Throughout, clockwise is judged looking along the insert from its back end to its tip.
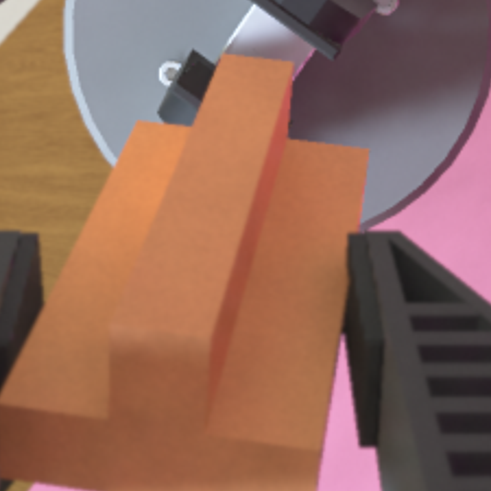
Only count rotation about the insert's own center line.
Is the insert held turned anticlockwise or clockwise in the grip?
clockwise

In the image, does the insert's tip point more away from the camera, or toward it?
away
